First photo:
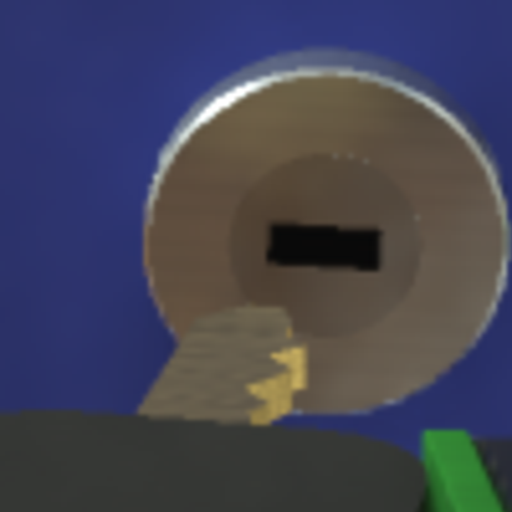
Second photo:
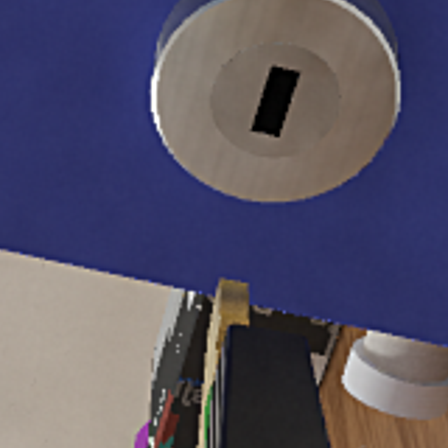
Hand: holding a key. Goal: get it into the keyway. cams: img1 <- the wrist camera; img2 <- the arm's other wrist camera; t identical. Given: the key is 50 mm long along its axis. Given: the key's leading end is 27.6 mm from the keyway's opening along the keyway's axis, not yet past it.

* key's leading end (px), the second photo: [231, 289]
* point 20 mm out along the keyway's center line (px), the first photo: [318, 337]
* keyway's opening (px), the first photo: [324, 246]
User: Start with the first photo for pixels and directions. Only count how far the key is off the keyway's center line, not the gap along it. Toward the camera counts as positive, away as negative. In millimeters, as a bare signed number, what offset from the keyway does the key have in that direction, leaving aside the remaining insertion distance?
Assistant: 2.9
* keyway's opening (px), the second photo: [275, 101]
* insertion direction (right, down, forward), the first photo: [0.14, -0.30, 0.94]
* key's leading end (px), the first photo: [265, 326]
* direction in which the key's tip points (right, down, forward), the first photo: [0.27, -0.29, 0.92]
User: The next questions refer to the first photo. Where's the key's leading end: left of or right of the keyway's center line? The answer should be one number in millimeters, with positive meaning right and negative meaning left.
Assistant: -3.4
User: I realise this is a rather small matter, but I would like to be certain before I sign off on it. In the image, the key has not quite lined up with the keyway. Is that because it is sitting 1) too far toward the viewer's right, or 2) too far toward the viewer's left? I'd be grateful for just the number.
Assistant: 2
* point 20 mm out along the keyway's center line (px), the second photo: [273, 218]
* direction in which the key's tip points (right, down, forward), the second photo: [0.09, -0.82, 0.56]
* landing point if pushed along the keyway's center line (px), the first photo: [279, 203]
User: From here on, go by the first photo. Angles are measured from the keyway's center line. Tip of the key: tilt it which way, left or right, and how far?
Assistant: 8° to the left
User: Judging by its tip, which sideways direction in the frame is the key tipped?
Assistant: Right
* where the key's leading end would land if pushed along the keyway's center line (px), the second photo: [238, 122]
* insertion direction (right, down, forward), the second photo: [0.07, -0.74, 0.67]
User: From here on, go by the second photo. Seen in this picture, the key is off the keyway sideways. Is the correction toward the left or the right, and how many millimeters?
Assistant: Toward the right, 3.7 mm
